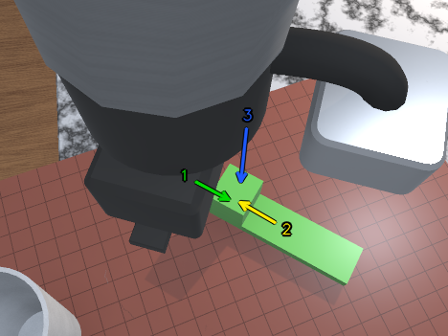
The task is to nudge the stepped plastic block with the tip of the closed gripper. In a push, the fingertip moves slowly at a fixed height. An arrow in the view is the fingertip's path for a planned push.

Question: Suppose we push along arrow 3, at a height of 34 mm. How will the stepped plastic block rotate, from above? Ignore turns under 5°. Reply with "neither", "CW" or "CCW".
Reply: CCW
